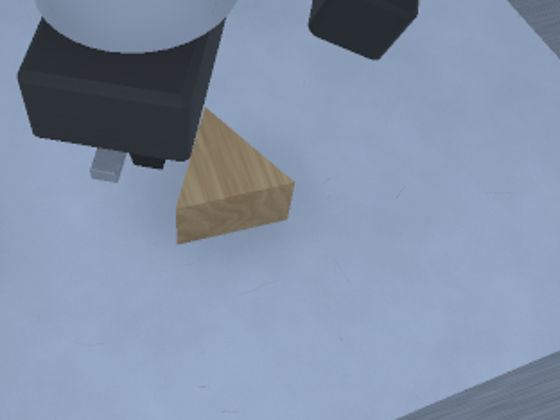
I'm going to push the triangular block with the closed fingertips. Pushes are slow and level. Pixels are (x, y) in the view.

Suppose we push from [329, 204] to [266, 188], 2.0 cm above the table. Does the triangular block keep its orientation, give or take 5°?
Yes.
